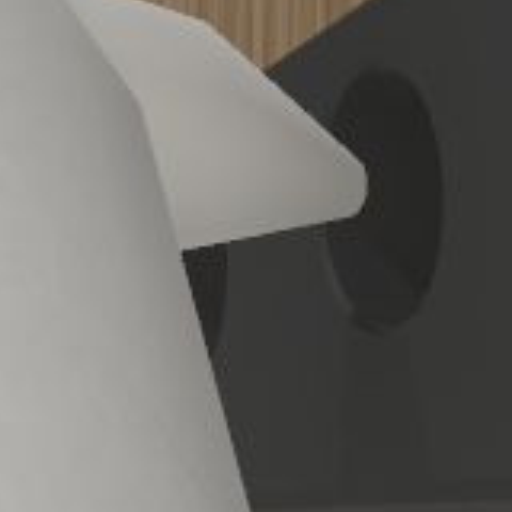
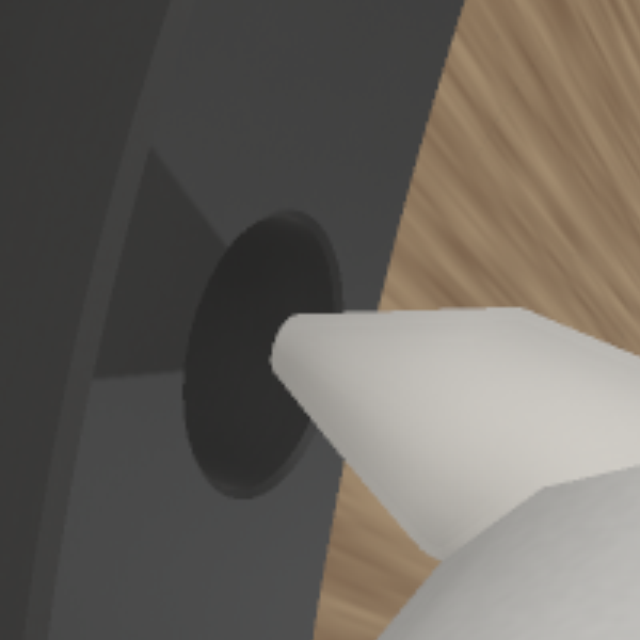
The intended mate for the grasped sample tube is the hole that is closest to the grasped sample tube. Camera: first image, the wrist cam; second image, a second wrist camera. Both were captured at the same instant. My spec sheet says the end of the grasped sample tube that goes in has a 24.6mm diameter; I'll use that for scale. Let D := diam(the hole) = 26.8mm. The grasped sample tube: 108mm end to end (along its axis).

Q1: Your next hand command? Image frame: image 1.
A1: Tilt the grasped sample tube's rear end 7 degrees down in the image and 7 degrees away from the camera, pivoting on its tip. Shift the grasped sample tube 1.6 mm toward the camera. Then slide it straight in.
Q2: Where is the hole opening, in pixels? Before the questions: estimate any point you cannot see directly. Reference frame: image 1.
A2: (372, 190)
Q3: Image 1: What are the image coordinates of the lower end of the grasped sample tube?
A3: (349, 187)
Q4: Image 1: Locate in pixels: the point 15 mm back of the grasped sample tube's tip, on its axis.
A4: (230, 150)
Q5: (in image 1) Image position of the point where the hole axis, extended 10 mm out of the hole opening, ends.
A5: (285, 176)
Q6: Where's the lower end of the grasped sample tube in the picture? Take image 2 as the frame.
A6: (288, 344)
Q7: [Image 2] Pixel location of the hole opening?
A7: (268, 355)
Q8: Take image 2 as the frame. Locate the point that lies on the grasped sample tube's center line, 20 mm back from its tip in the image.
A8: (458, 423)
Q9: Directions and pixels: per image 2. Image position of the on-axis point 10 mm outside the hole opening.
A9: (350, 378)
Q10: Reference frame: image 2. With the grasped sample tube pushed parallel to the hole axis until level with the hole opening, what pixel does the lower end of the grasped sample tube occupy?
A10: (274, 340)
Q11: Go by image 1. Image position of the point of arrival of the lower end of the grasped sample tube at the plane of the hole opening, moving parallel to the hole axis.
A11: (365, 189)
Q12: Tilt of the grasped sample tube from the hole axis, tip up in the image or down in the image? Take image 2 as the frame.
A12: Up
